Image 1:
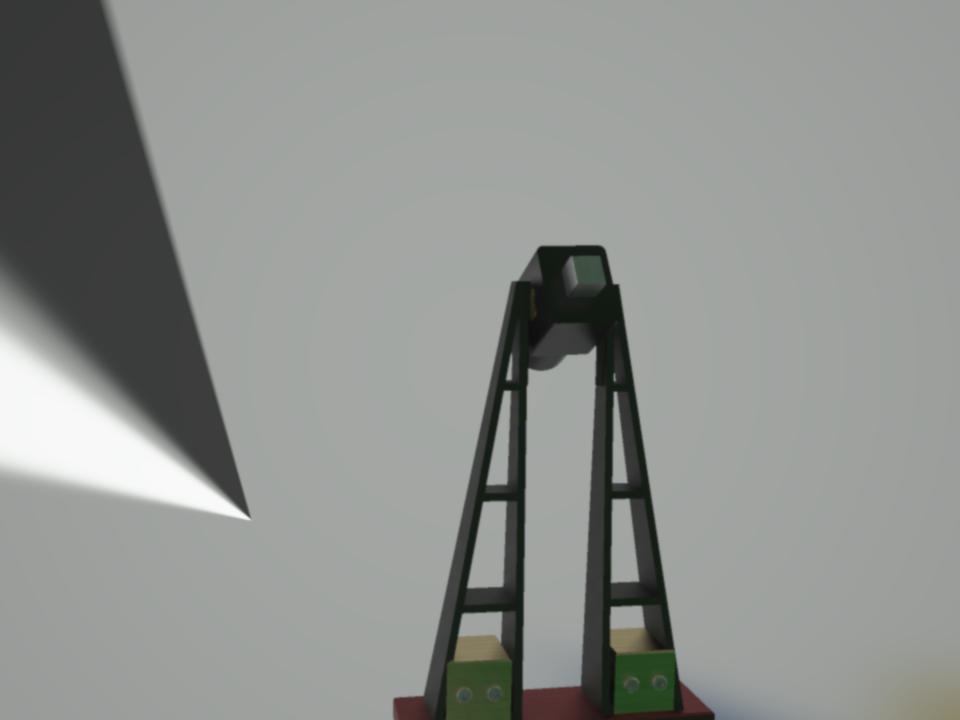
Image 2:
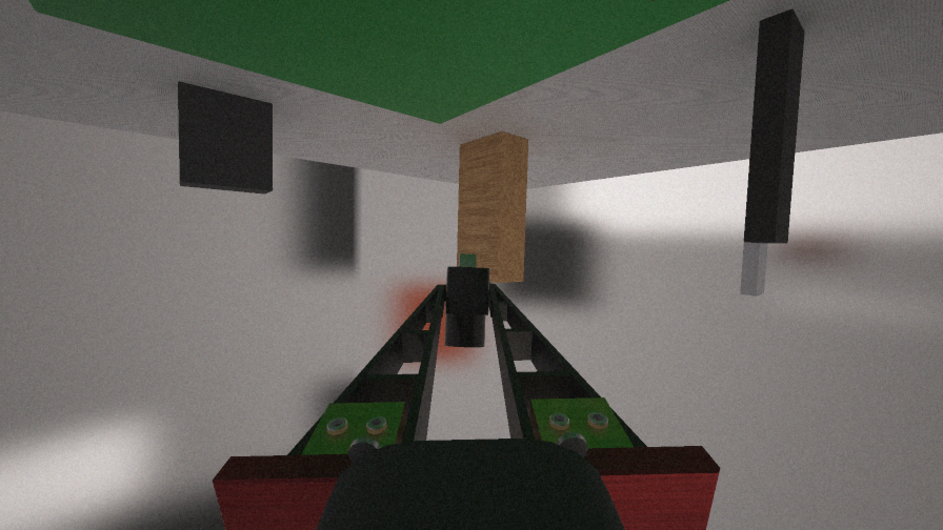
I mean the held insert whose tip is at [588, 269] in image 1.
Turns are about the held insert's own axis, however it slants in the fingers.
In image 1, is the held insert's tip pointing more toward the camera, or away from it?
Toward

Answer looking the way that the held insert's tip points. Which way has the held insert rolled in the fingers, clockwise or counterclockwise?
Clockwise
